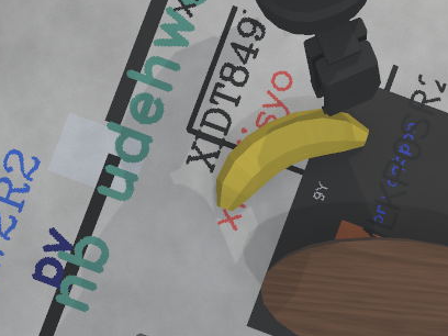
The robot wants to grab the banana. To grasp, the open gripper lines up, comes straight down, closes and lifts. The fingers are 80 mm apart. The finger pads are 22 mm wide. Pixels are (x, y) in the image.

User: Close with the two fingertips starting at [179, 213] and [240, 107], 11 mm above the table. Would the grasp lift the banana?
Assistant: No
